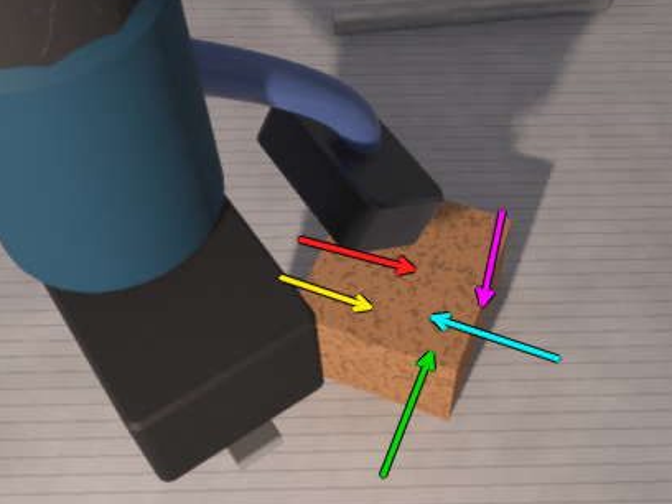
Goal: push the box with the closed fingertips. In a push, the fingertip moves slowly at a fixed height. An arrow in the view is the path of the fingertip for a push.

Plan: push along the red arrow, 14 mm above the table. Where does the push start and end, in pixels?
From [300, 239] to [412, 268]

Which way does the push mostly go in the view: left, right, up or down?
right

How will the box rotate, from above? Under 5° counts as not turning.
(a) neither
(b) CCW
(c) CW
c
